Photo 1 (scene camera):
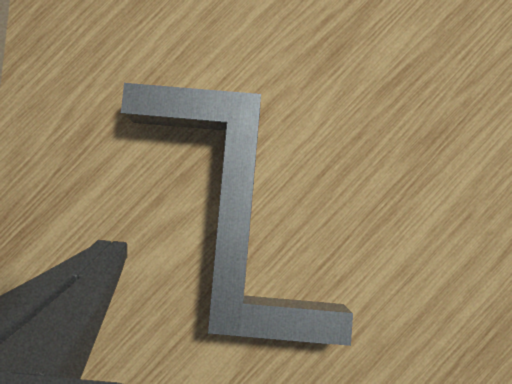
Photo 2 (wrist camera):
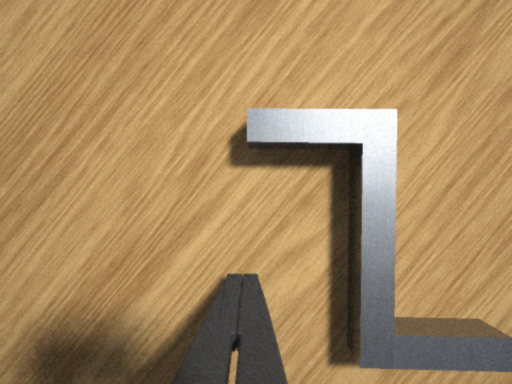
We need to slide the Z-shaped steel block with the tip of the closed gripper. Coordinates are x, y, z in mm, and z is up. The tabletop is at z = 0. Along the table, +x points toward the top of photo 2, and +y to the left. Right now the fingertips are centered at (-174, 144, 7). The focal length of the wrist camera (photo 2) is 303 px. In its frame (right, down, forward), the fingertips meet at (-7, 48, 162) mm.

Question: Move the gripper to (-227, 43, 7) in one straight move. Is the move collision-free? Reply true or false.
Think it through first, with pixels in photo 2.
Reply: Path of the gripper's tip: (242, 281) to (436, 383)
Height above the table: 7 mm to 7 mm
After 52 mm, a finger hits the Z-shaped steel block at (360, 358).
Answer: false
